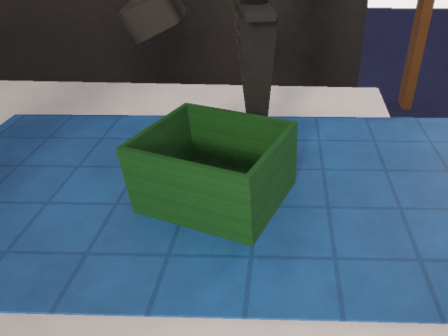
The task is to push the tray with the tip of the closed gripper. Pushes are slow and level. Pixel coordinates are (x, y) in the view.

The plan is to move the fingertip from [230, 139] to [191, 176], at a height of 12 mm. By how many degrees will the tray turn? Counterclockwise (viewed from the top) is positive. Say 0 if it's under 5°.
35
